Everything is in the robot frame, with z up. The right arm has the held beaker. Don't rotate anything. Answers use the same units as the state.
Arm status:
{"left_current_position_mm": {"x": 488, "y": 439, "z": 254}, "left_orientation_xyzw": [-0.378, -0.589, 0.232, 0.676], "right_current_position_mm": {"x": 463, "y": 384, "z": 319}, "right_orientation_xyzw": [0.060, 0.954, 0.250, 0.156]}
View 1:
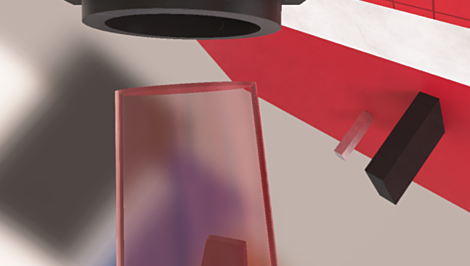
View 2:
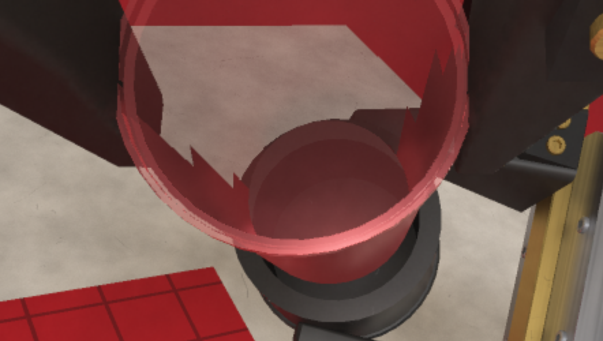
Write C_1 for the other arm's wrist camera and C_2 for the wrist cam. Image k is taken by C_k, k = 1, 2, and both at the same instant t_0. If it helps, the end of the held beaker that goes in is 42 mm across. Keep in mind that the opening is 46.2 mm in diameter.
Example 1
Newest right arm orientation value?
[0.060, 0.954, 0.250, 0.156]

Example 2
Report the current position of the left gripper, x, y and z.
{"x": 488, "y": 439, "z": 254}
